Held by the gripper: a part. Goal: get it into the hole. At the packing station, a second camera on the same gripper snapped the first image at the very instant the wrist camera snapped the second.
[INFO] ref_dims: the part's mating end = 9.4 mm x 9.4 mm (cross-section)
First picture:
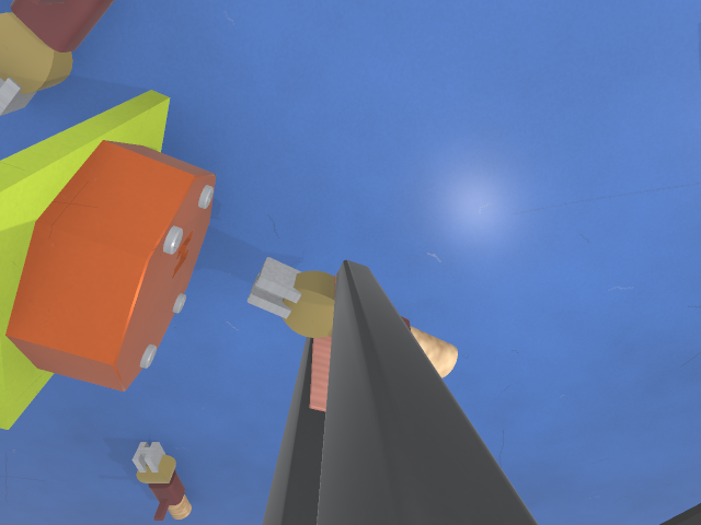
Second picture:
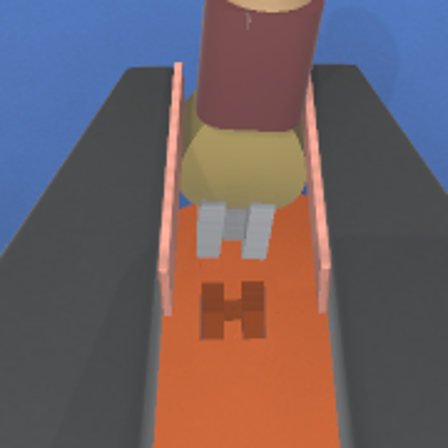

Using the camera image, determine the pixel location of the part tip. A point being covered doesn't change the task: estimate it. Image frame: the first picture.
(257, 278)

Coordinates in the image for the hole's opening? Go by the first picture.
(183, 253)

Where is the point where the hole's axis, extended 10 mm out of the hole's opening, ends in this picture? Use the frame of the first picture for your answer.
(221, 266)

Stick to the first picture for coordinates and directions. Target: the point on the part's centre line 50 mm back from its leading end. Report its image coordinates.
(414, 348)

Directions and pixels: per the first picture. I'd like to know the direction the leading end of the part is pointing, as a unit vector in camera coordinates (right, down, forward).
[-0.87, -0.42, -0.25]

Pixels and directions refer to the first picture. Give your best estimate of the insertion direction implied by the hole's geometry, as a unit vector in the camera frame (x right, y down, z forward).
[-0.92, -0.34, -0.20]

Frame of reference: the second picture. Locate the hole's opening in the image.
(232, 309)

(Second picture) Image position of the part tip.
(230, 230)

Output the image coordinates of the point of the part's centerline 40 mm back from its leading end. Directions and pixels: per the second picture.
(261, 11)

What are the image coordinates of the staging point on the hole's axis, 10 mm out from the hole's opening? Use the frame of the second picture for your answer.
(231, 271)

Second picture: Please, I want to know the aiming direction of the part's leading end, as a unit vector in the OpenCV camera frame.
[-0.11, 0.77, 0.63]

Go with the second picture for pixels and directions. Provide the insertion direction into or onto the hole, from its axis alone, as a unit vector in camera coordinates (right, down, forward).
[-0.01, 0.77, 0.63]

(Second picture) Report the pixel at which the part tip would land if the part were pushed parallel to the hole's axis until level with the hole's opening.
(232, 309)

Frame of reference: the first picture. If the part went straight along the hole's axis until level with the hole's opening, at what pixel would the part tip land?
(183, 253)

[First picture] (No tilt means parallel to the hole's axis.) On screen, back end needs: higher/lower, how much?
Higher, 4.7°

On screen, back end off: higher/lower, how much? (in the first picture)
Lower, 4.7°

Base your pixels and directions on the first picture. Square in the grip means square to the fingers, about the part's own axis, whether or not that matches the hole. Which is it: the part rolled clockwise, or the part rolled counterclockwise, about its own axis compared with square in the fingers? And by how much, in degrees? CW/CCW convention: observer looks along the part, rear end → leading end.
0.0 deg

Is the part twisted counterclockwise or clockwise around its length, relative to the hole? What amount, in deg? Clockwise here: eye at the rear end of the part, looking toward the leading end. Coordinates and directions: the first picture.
0.0 deg

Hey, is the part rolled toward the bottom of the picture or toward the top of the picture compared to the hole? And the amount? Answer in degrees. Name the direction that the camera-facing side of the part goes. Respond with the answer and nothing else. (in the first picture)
0.0 deg

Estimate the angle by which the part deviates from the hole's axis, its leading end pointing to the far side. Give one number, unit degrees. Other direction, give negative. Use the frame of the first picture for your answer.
-3.5

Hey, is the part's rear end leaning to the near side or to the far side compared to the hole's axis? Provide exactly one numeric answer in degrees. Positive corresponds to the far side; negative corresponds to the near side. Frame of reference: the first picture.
3.5
